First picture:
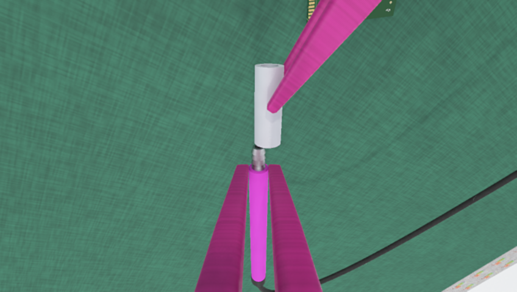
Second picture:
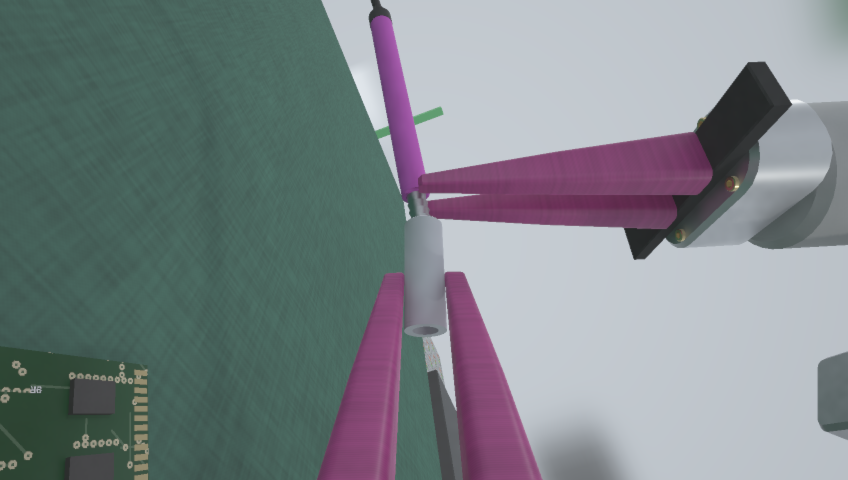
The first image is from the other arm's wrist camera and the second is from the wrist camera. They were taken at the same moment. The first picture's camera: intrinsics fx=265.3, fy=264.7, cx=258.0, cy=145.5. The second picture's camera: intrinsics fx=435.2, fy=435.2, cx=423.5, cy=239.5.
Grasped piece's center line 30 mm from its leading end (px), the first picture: (269, 83)
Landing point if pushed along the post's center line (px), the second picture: (422, 219)
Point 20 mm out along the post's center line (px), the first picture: (258, 111)
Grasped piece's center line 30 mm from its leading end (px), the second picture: (425, 306)
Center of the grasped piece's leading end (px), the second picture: (423, 225)
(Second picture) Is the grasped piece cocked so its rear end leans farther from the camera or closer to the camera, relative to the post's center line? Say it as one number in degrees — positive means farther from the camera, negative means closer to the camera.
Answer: -1.3
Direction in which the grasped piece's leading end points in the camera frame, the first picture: [-0.01, 0.91, 0.42]
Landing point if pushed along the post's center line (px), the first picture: (267, 146)
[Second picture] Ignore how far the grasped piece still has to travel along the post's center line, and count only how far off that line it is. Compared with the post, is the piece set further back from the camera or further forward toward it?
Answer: Further forward
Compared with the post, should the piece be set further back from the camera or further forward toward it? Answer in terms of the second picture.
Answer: Further back
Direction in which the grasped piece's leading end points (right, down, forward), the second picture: [-0.02, -0.87, 0.49]
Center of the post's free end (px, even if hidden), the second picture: (422, 226)
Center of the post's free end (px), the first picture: (258, 146)
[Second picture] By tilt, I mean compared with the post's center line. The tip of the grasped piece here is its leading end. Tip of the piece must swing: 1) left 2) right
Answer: 1
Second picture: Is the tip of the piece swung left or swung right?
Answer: It's swung right.
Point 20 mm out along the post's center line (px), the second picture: (432, 276)
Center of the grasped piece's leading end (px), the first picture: (267, 142)
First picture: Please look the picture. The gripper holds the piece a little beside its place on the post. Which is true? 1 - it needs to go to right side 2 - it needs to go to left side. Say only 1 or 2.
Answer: 2
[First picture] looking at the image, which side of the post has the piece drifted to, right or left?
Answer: right
